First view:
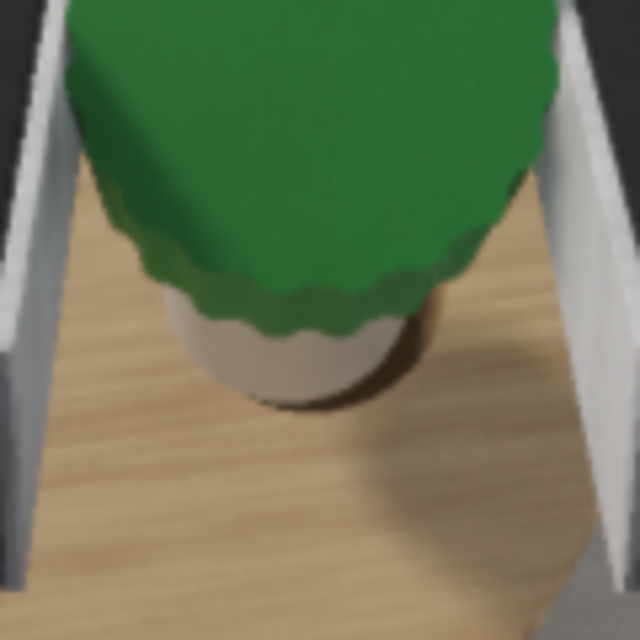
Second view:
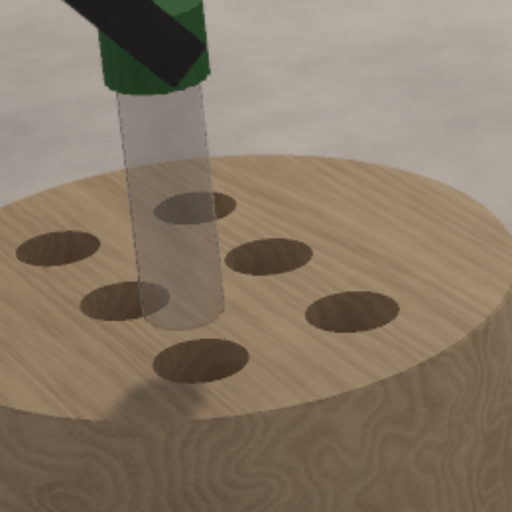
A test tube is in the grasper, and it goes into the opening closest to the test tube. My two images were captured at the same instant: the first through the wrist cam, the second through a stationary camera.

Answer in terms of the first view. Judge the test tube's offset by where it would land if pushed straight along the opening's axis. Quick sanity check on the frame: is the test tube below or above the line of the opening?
Below
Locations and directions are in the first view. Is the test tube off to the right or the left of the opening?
It's off to the left.
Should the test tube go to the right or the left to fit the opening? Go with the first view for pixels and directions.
It should go to the right.
